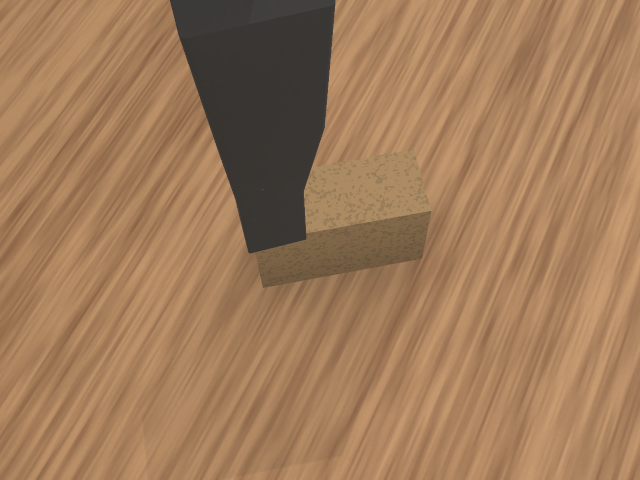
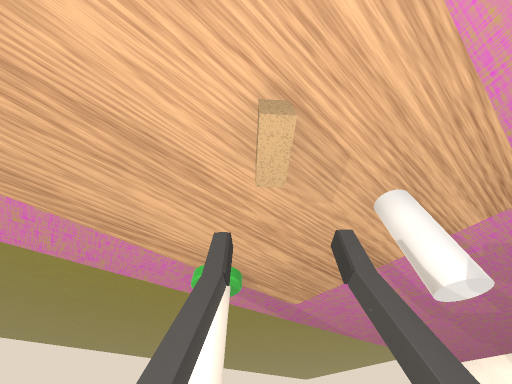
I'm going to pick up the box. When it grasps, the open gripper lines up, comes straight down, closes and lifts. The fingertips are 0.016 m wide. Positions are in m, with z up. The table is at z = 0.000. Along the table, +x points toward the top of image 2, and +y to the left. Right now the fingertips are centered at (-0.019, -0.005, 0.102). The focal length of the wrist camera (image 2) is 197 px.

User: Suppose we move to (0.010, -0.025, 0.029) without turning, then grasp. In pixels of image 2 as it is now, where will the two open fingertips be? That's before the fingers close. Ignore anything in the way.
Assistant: (259, 149) and (336, 147)

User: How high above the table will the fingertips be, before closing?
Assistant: 0.029 m

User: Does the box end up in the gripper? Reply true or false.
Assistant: false

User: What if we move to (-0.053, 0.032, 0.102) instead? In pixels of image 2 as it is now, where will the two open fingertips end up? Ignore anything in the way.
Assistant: (187, 267) and (273, 266)

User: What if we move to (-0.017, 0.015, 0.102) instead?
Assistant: (200, 238) and (301, 236)
